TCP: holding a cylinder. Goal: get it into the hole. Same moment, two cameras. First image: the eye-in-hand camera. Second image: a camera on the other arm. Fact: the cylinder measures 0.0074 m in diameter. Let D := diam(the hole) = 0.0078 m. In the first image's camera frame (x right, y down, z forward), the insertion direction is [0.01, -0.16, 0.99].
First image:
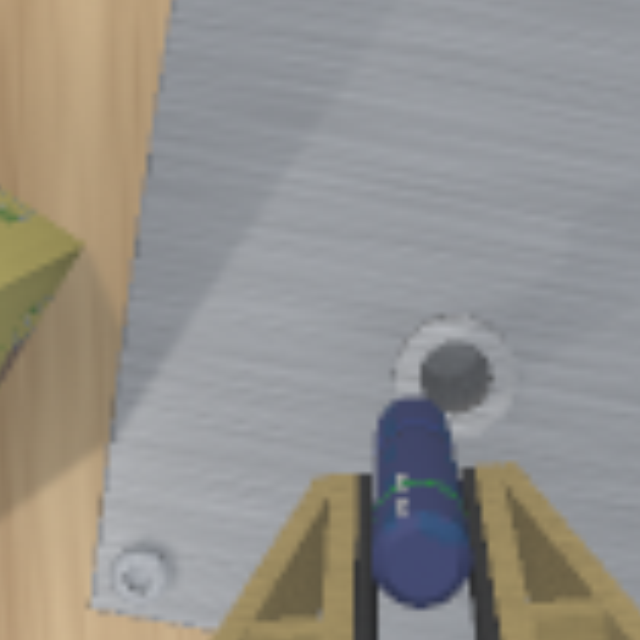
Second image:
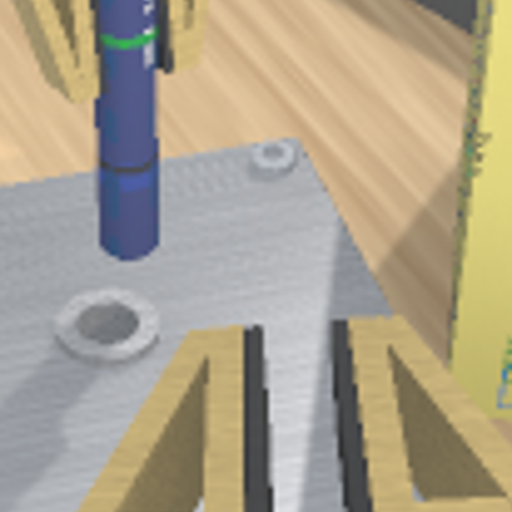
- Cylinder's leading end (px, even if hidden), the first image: (412, 429)
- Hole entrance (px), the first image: (455, 377)
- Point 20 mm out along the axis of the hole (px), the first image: (465, 419)
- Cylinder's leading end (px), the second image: (129, 247)
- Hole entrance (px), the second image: (108, 322)
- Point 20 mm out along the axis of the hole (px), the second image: (104, 199)
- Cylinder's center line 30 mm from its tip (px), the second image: (125, 50)
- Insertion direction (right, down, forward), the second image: [-0.02, 0.79, 0.61]
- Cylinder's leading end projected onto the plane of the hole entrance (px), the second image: (130, 294)
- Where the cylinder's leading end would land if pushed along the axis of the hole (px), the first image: (411, 412)
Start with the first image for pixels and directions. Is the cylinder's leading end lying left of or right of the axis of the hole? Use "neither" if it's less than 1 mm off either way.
Left
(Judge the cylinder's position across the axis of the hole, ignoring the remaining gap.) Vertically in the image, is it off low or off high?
Low
